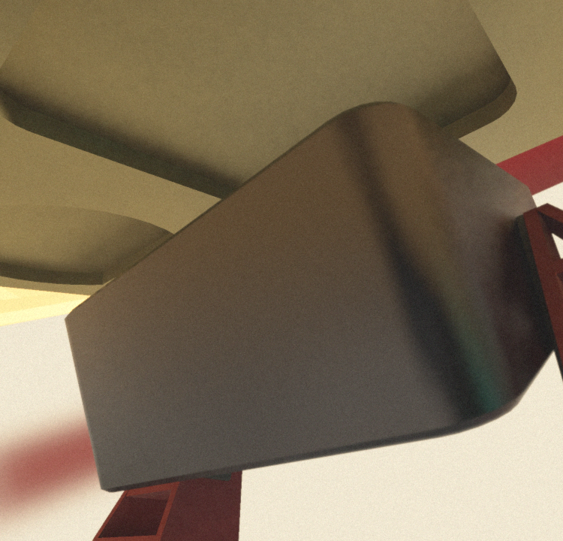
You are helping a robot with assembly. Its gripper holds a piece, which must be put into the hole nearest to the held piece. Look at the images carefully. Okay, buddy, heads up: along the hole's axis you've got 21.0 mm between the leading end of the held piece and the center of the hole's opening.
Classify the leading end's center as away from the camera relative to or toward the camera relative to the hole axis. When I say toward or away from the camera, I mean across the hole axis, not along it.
away
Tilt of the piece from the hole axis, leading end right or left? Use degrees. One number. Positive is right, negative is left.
-11.4
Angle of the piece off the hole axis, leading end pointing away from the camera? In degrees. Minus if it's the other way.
-6.4
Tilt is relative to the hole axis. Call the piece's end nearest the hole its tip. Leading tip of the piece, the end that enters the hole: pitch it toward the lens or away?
Away
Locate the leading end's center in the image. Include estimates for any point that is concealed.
(324, 244)
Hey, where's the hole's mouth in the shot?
(283, 108)
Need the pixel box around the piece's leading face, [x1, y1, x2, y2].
[59, 86, 526, 318]
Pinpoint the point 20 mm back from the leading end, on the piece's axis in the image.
(363, 361)
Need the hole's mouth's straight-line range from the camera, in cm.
7.2 cm
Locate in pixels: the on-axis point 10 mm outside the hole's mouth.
(288, 162)
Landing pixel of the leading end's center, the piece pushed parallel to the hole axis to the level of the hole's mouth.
(312, 137)
